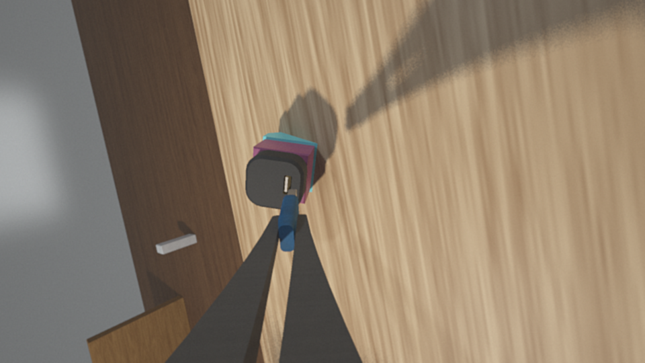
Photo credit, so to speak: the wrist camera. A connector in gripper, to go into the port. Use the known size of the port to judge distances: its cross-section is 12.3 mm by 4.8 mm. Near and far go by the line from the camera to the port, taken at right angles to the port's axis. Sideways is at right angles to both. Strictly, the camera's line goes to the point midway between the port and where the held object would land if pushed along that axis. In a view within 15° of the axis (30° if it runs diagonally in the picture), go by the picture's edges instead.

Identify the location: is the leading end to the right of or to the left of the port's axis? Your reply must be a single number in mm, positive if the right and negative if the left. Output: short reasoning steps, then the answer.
Leading end at (293, 199), port at (287, 185)
Gap along the axis ≈ 17.6 mm
Pushed straight in, it lands at (298, 187)
Its miss has a component of 11.1 px to the right
Scale that way ≈ 1.63 px/mm
Offset = 11.1 / 1.63 = 6.8 mm
Final answer: 6.8
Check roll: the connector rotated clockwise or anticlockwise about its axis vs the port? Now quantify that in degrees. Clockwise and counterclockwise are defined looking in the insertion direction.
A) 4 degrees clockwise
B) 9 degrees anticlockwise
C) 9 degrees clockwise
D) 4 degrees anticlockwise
B
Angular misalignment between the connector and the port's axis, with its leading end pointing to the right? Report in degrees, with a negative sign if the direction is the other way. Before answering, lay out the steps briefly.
Leading end at (293, 199)
30 mm back along its center line: (288, 226)
If it were straight, that would be at (280, 225)
The difference has a component of 7.8 px to the right
At about 2.21 px/mm, that's 7.8 / 2.21 = 3.5 mm
Its back end leans asin(3.5 / 30) = 7° that way, so its leading end points to the left
Final answer: -7
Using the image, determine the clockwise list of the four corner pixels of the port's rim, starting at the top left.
(284, 175), (292, 176), (290, 194), (282, 193)
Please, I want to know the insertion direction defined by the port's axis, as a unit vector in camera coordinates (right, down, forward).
[0.09, -0.31, 0.95]
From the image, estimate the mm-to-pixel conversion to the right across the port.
1.6
